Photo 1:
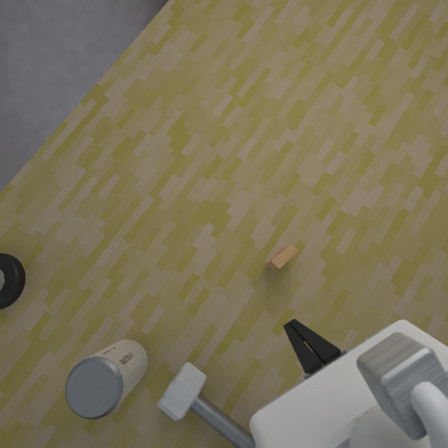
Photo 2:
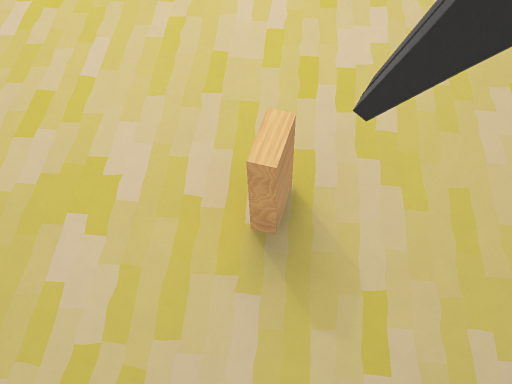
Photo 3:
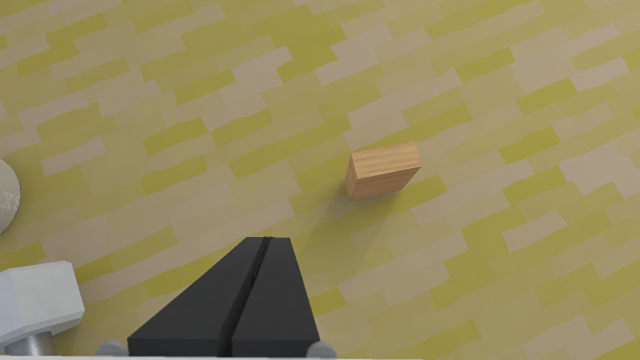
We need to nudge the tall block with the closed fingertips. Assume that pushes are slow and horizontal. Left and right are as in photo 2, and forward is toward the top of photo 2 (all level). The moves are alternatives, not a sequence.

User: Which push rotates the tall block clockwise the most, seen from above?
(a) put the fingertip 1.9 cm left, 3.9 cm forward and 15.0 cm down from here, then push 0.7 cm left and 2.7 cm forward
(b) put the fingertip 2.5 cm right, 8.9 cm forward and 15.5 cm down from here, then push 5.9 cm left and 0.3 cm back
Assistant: (a)

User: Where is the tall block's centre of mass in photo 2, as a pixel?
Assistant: (271, 174)
